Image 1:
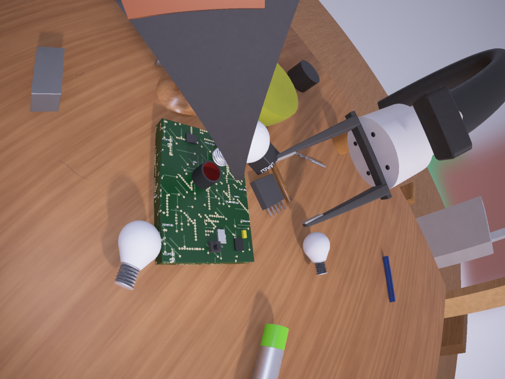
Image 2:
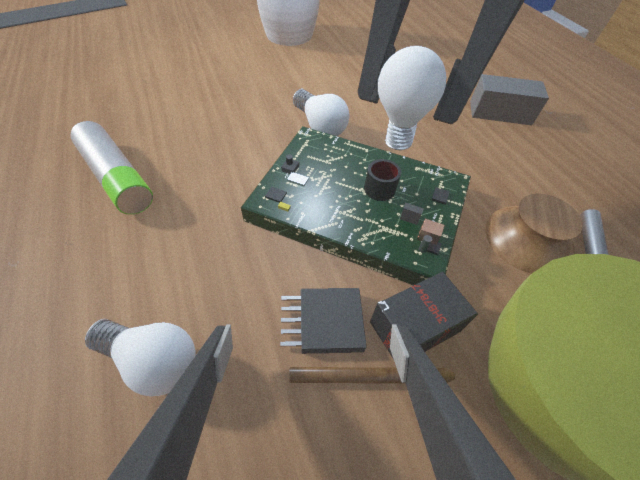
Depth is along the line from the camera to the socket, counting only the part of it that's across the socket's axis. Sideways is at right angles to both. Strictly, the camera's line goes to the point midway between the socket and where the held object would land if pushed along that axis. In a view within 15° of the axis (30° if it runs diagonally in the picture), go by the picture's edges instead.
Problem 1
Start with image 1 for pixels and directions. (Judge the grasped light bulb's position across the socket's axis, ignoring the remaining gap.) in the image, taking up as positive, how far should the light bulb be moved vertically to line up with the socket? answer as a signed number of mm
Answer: -4 mm
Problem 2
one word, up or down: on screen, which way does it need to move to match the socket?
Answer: down
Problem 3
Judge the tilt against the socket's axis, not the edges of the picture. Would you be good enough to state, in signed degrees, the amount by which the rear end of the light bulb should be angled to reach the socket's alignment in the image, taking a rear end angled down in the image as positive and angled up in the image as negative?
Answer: -2°
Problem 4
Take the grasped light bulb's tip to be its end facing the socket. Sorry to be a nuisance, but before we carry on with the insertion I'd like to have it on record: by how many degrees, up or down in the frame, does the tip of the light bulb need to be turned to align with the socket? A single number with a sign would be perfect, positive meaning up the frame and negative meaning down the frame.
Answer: -2°
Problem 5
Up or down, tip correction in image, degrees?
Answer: Down 2°
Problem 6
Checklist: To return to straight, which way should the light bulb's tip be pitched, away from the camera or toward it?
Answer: The tip should be pitched 2° toward the camera.
